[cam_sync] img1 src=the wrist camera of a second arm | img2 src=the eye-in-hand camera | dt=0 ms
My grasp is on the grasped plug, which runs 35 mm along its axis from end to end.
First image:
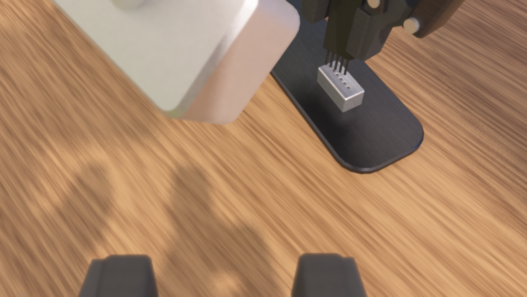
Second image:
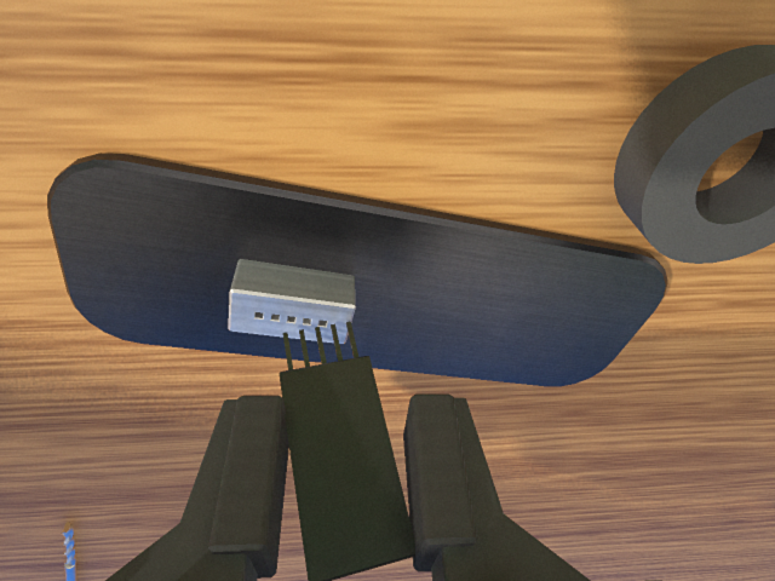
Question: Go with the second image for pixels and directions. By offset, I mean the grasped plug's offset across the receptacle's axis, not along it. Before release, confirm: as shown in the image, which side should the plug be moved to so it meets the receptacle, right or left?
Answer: Left

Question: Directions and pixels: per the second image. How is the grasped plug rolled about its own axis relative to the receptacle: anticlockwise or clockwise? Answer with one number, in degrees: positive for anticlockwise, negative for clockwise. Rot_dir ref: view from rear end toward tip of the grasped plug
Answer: 11

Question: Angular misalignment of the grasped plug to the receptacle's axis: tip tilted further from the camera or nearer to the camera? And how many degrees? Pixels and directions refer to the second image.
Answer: 16 degrees nearer

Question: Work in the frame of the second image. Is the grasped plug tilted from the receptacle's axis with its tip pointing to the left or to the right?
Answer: left

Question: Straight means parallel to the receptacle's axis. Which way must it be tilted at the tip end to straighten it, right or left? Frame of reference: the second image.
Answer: right

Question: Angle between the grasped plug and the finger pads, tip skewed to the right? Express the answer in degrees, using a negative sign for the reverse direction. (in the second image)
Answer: -12
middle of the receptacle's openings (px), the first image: [341, 78]
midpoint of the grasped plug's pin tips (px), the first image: [335, 69]
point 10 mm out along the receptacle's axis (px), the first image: [344, 60]
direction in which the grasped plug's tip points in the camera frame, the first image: [-0.10, 0.81, 0.58]
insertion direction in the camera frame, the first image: [0.01, 0.56, 0.83]
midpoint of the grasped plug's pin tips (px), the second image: [317, 328]
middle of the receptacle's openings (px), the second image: [291, 319]
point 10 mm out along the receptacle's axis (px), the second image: [285, 368]
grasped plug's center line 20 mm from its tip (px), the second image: [341, 453]
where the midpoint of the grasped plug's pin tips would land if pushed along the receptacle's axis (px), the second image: [317, 322]
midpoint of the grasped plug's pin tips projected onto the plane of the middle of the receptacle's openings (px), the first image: [334, 71]

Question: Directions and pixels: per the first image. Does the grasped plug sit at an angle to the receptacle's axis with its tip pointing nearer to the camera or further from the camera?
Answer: nearer
